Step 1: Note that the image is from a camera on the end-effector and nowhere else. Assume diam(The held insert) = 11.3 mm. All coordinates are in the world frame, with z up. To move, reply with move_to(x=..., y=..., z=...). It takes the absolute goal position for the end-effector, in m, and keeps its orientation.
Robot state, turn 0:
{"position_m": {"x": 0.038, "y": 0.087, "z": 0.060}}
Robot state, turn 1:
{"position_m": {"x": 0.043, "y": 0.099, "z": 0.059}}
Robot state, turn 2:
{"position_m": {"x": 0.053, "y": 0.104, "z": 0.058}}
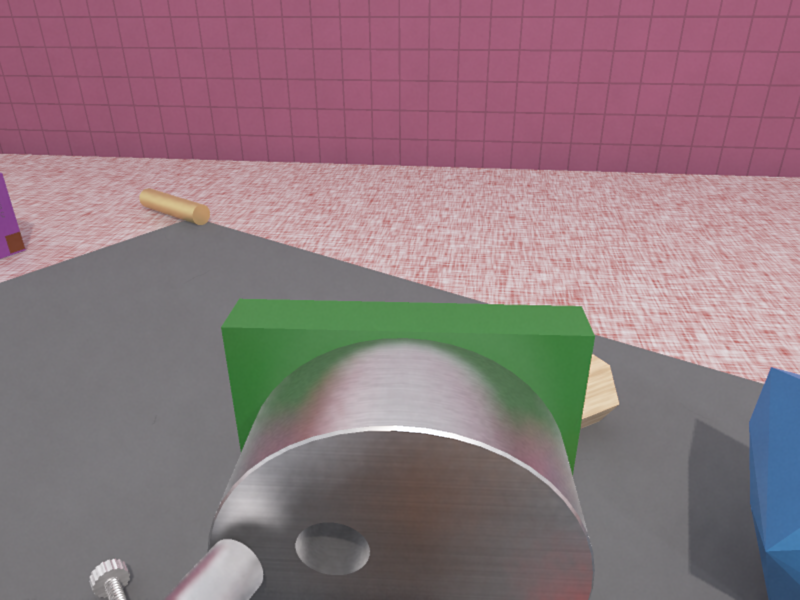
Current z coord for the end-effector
0.058

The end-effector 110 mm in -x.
move_to(x=-0.057, y=0.104, z=0.058)

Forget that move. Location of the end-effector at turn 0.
{"x": 0.038, "y": 0.087, "z": 0.060}
